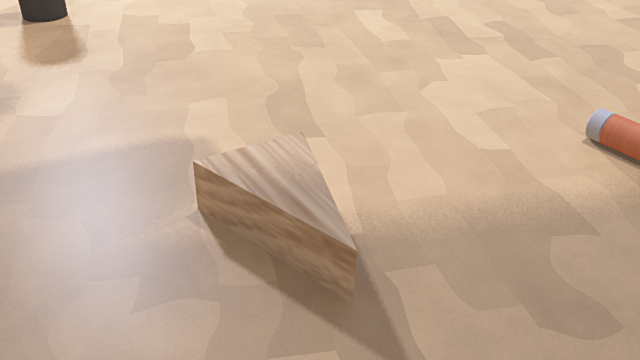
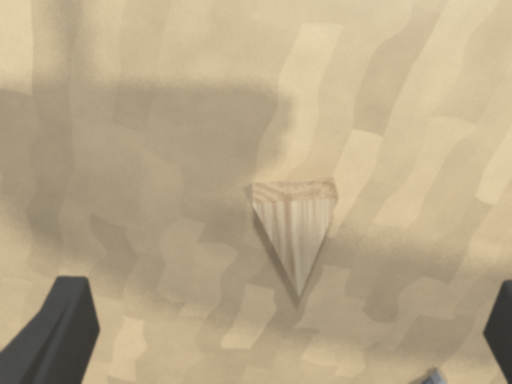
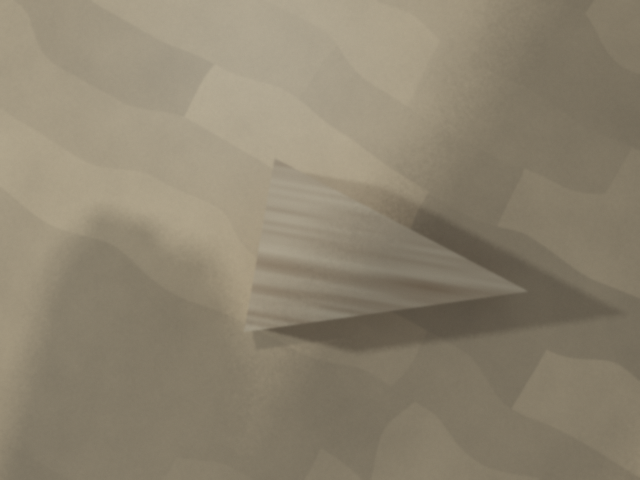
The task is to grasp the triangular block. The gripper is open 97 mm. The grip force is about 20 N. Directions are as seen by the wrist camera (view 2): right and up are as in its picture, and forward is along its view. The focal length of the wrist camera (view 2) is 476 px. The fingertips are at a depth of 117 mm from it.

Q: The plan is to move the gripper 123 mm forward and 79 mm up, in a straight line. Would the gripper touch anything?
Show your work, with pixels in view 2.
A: Path of the gripper's tip: (293, 305) to (274, 91)
Height above the table: 166 mm to 20 mm
Nothing is in the way.
Answer: No

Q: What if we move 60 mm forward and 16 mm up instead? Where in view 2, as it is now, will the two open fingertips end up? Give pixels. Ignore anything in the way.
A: (150, 223) and (410, 225)

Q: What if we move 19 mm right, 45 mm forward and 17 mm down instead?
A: (196, 321) and (481, 324)

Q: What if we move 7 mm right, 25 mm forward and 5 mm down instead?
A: (147, 301) and (473, 303)
